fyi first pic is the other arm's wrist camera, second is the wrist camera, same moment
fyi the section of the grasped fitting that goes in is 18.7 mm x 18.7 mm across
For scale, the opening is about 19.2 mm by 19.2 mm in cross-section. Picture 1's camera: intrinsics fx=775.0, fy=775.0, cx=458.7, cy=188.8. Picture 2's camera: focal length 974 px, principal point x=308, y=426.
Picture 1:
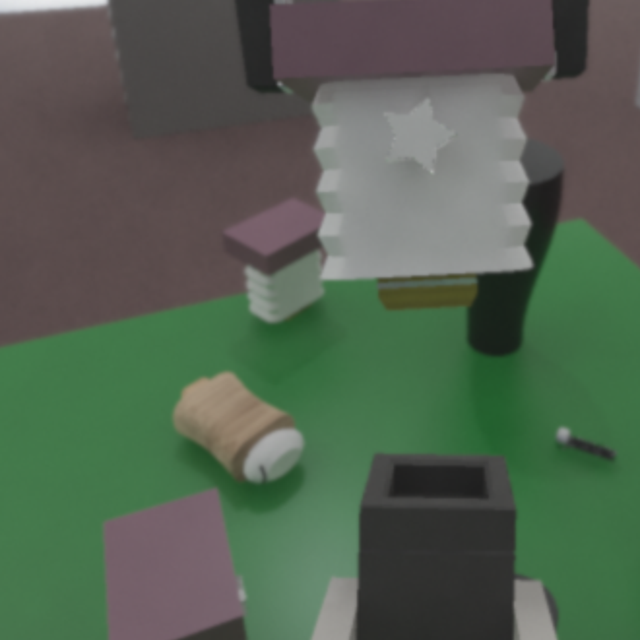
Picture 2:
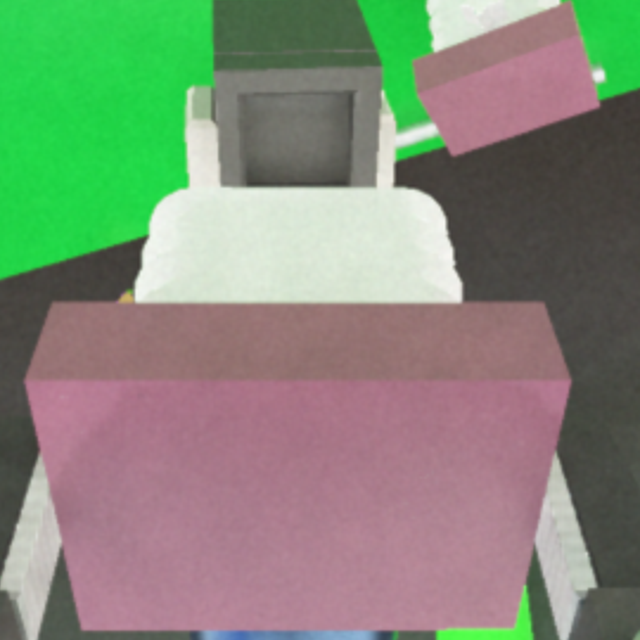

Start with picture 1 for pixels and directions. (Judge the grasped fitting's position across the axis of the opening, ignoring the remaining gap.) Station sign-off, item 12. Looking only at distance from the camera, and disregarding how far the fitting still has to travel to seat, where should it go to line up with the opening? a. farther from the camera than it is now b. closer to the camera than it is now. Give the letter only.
b
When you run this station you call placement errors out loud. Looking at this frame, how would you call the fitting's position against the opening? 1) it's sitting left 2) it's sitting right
1
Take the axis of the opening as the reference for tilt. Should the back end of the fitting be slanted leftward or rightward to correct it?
It should be slanted rightward.
